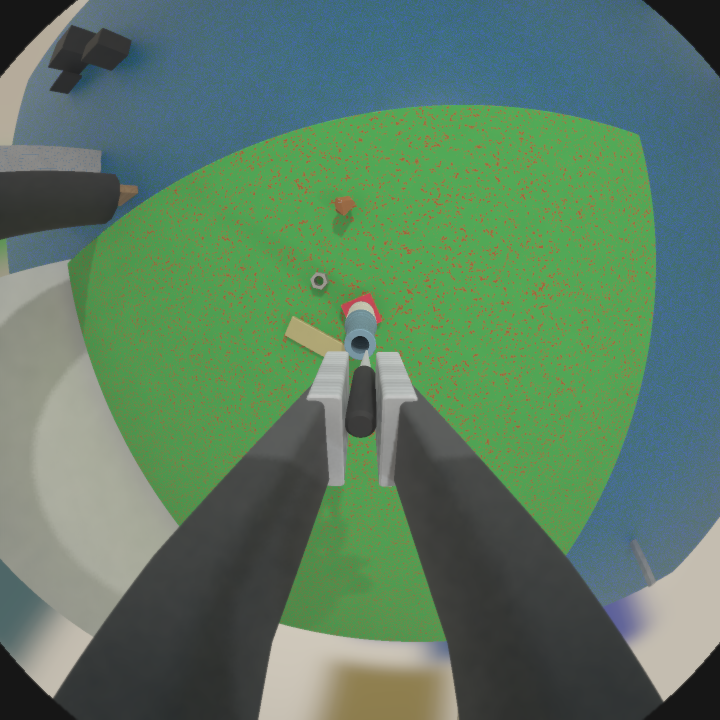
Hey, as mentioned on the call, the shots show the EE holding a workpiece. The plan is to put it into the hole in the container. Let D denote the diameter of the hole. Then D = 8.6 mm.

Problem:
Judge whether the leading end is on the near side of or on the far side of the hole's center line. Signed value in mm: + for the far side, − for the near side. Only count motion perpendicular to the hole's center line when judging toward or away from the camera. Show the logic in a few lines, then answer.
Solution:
Leading end at [366, 351], hole at [360, 344]
Gap along the axis ≈ 0.2 mm
Pushed straight in, it lands at [366, 351]
Its miss has a component of 6.1 px to the far side
Scale that way ≈ 2.07 px/mm
Offset = 6.1 / 2.07 = 2.9 mm
=> 2.9
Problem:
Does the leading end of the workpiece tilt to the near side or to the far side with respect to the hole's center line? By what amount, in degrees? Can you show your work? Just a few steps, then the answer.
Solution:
If it were straight, the workpiece would be seen about 16° from end-on
It's seen about 16° from end-on
Its rear end leans 16 - 16 = 0°
=> 0 deg
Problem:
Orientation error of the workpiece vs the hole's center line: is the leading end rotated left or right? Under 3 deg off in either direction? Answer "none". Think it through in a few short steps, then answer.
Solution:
Leading end at [366, 351]
50 mm back along its center line: [362, 396]
If it were straight, that would be at [368, 397]
The difference has a component of 5.9 px left
At about 3.32 px/mm, that's 5.9 / 3.32 = 1.8 mm
Its rear end leans asin(1.8 / 50) = 2° that way, so its leading end points right
=> none
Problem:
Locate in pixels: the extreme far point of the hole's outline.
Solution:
[360, 353]
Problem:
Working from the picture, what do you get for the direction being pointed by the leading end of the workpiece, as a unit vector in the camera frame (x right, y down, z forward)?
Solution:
[0.05, -0.31, 0.95]
